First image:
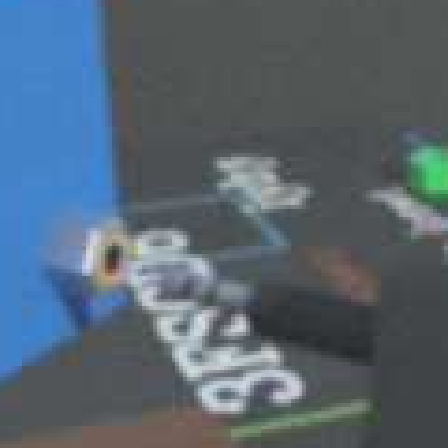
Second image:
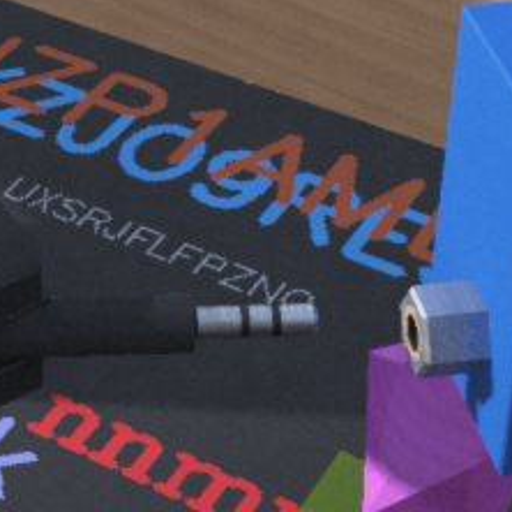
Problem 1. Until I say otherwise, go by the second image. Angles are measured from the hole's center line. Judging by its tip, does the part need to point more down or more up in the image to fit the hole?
up
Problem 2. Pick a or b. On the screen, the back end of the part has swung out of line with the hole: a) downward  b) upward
b
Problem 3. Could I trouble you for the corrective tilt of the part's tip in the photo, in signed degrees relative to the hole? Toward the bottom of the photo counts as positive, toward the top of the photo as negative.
-4.0°
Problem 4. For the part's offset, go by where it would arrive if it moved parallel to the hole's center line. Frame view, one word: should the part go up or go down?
down
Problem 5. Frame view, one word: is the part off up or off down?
up
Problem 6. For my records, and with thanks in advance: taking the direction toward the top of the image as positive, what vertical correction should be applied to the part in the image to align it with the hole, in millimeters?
-2.5 mm
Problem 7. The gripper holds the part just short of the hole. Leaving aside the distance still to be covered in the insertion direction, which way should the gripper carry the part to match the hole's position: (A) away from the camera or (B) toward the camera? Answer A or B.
B
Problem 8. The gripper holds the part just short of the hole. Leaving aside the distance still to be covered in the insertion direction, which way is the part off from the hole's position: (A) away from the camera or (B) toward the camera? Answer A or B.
A
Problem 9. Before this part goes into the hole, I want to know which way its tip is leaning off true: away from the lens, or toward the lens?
Toward the lens
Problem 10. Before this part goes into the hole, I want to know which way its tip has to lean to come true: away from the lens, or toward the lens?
Away from the lens
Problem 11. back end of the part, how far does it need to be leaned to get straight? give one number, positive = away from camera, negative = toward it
-4.4°
